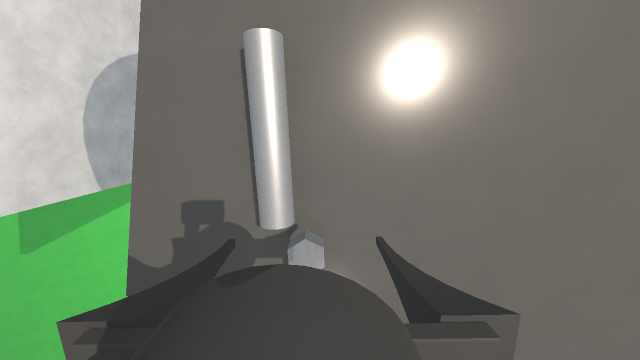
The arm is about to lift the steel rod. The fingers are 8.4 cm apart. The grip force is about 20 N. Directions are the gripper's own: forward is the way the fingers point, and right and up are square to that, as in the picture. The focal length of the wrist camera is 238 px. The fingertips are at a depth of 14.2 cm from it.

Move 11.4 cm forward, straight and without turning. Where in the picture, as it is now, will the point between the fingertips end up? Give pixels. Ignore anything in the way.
(312, 193)

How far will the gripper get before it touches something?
About 11.0 cm
